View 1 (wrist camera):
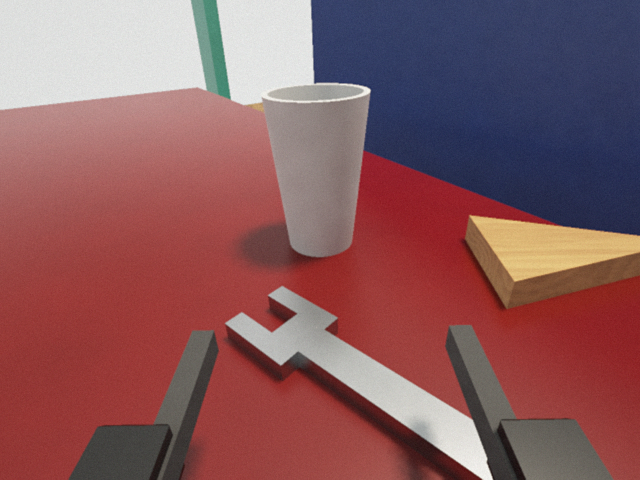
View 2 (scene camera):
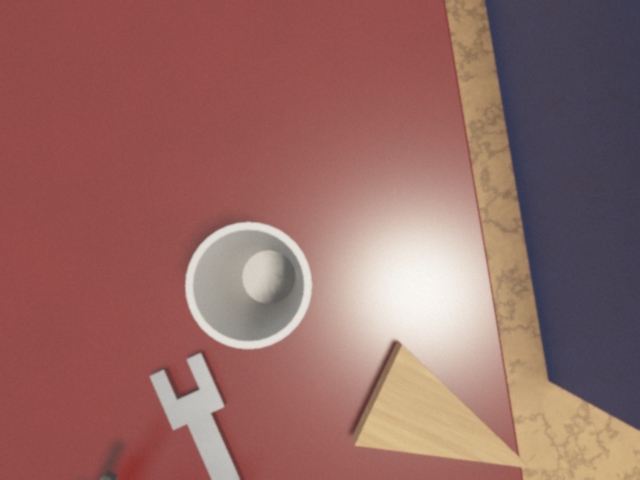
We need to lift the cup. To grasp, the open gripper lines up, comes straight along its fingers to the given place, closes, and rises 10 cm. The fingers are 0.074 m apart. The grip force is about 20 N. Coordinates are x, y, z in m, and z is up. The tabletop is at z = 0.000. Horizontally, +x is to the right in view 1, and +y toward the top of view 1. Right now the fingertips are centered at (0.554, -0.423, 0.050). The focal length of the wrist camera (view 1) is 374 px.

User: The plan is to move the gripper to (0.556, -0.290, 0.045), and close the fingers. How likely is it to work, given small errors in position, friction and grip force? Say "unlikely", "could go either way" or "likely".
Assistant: could go either way

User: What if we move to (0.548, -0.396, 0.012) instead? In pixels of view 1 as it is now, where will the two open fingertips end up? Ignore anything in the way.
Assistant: (232, 354) and (400, 351)

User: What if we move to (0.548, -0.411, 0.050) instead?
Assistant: (207, 312) and (416, 308)

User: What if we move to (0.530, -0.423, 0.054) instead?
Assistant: (139, 330) and (370, 325)

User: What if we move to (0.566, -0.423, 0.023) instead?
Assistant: (261, 390) and (468, 386)
